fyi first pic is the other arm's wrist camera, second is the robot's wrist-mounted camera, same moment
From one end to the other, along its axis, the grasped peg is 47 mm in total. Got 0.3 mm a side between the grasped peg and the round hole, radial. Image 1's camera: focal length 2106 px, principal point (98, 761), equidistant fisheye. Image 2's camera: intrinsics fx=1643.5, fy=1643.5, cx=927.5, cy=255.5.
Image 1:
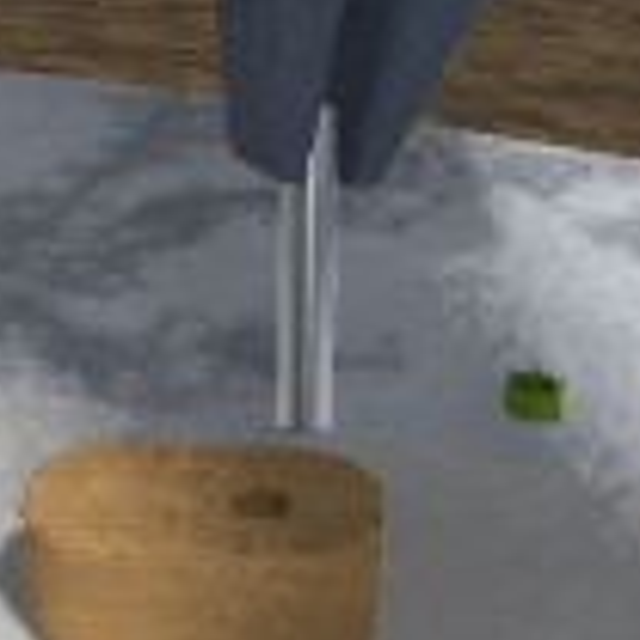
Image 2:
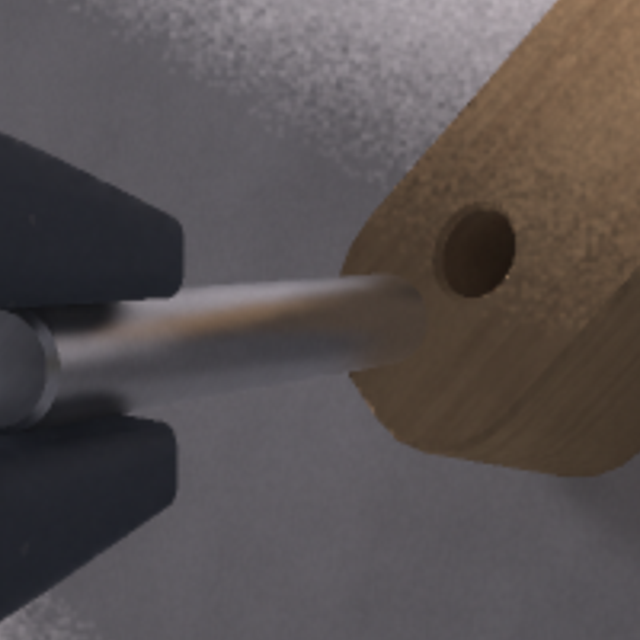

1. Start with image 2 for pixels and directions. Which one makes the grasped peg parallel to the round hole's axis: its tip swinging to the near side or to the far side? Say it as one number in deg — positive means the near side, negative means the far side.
19

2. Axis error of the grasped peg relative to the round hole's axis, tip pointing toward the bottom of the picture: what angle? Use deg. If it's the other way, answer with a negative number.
-10

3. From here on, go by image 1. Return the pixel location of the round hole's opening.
(259, 500)

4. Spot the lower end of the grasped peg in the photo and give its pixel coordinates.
(304, 428)

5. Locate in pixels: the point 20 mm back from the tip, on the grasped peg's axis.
(307, 290)

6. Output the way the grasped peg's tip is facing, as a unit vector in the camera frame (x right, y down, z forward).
[0.00, 0.95, 0.32]

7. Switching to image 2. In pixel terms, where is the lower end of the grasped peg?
(387, 318)

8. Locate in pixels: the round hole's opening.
(474, 251)

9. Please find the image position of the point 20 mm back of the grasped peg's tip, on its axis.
(255, 335)

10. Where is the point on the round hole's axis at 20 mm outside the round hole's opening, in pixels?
(310, 195)

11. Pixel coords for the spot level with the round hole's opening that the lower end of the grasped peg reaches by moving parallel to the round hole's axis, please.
(459, 338)

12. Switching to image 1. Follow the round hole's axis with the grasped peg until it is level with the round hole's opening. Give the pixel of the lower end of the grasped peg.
(302, 482)

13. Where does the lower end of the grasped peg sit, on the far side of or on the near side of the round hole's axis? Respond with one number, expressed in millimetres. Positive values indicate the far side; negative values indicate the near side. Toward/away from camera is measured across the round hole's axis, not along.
5.3

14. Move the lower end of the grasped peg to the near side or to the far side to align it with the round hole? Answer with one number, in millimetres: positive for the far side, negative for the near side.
-5.3

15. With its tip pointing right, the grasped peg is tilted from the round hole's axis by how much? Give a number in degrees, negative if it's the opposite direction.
1
